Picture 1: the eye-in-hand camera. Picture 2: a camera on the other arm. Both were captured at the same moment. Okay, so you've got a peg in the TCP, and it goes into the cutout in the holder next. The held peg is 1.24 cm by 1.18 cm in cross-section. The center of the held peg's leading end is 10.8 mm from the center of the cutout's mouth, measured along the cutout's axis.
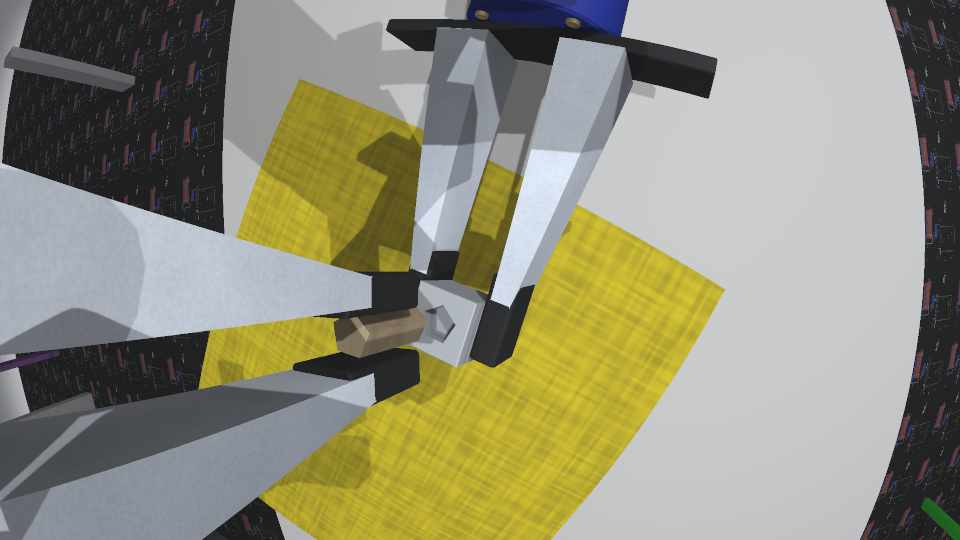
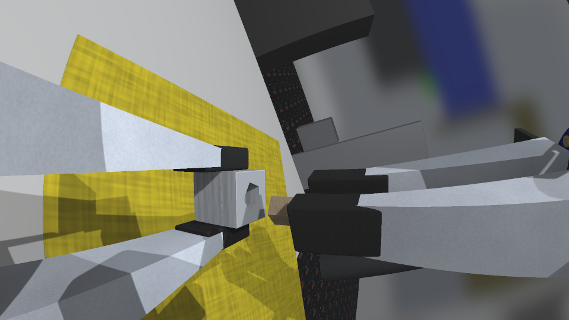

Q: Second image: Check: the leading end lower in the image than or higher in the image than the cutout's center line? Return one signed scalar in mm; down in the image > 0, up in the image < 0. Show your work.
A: Leading end at (274, 208), cutout at (252, 197)
Gap along the axis ≈ 10.8 mm
Pushed straight in, it lands at (252, 206)
Its miss has a component of 9.6 px down in the image
Scale that way ≈ 2.3 px/mm
Offset = 9.6 / 2.3 = 4.2 mm
Answer: 4.2
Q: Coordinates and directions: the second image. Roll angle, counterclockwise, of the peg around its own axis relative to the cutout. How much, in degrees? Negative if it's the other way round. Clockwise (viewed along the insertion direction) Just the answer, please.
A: 10
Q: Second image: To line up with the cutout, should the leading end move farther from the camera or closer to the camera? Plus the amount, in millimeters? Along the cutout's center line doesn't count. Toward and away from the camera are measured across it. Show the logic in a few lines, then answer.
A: The second image: leading end at (274, 208), cutout at (252, 197)
The first image: leading end at (410, 322), cutout at (437, 323)
Let g be the gap along the axis, d the offset away from the second image's camera, and s the offset downward in the second image
s ≈ 4.2 mm
In the second image it looks 9.6 mm out along the axis: 0.85 g + 0.52 d - 0.01 s = 9.6
In the first image it looks -2.3 mm across the axis (down is positive): 0.72 d - 0.69 s = -2.3
Solving: g = 10.8 mm, d = 0.8 mm
Answer: Closer, 0.8 mm
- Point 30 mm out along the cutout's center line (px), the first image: (385, 334)
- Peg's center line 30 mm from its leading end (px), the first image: (352, 334)
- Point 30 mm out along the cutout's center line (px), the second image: (319, 201)
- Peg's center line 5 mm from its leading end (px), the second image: (285, 209)
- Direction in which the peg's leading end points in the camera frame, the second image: [-0.90, 0.04, 0.43]
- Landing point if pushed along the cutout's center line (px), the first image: (427, 319)
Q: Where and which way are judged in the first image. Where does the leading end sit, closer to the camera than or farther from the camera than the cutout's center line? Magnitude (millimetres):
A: Farther, 3.7 mm
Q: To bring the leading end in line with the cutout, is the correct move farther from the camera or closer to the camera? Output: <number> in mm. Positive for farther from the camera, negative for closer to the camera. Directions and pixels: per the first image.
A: -3.7
